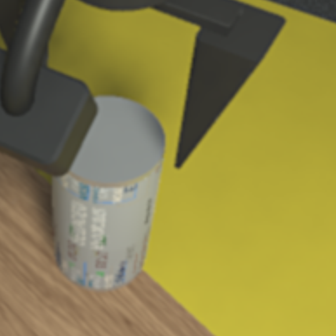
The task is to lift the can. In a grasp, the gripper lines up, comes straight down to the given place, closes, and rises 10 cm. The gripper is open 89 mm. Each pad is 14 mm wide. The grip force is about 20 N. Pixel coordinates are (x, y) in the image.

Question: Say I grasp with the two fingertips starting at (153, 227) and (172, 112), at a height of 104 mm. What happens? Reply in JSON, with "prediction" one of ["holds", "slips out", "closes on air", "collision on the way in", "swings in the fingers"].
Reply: {"prediction": "slips out"}
